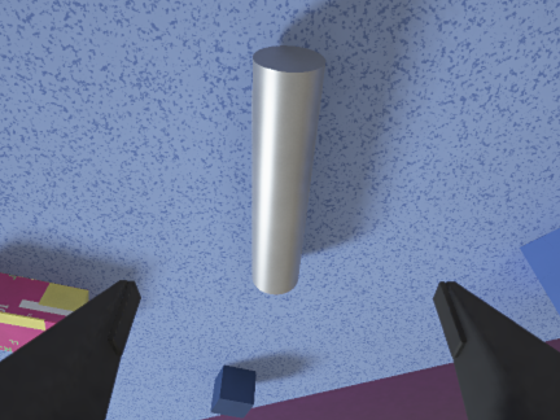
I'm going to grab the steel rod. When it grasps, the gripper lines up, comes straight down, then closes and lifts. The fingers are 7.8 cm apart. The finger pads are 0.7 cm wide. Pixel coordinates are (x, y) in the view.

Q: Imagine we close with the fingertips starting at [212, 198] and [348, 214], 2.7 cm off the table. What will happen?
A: It slips out of the fingers as they lift.
